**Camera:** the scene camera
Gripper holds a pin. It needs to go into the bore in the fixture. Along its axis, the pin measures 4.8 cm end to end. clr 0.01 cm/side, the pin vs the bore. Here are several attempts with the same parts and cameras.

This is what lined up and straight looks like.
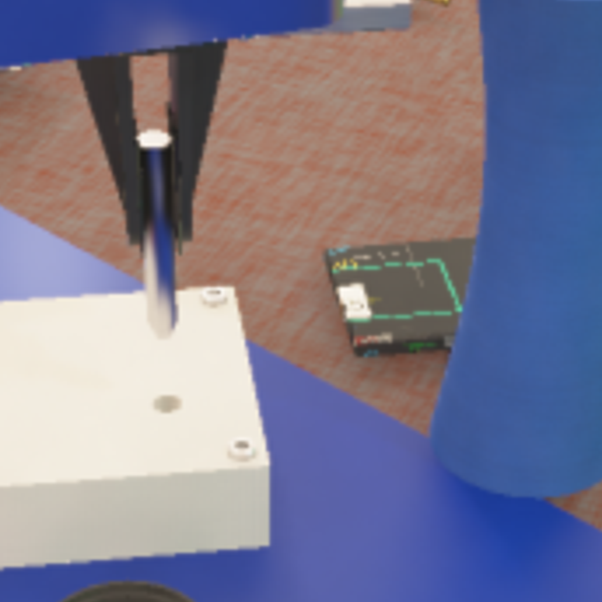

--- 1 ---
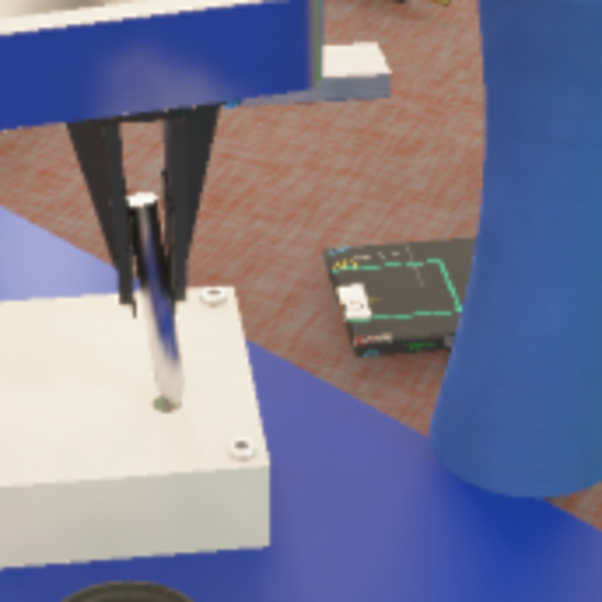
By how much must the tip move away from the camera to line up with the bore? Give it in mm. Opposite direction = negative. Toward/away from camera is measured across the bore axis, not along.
0
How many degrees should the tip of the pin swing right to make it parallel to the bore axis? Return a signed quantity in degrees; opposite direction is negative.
-6
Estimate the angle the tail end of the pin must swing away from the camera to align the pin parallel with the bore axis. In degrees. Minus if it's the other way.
-12
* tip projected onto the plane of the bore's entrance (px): (173, 403)
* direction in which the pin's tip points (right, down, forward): [0.11, 0.85, 0.52]

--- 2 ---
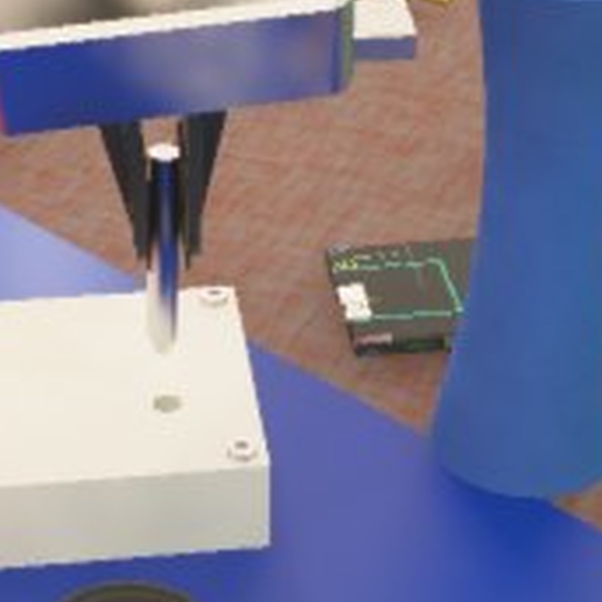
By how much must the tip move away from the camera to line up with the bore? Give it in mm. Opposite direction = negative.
-3
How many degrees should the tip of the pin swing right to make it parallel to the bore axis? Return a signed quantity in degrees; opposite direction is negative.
3
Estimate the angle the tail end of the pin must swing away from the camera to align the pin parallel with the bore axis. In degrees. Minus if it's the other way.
-4
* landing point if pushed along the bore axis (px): (165, 395)
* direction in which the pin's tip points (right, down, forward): [-0.05, 0.78, 0.62]

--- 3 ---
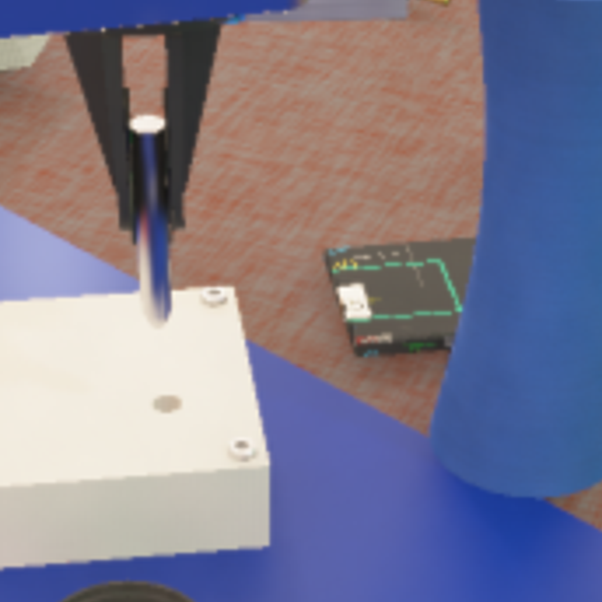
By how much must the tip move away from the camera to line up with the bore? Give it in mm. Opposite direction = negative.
3
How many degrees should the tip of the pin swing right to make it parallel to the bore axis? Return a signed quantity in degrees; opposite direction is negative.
0
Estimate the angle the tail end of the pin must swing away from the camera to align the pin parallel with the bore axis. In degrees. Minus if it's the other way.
0
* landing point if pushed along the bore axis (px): (162, 411)
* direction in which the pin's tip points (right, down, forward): [-0.01, 0.73, 0.68]
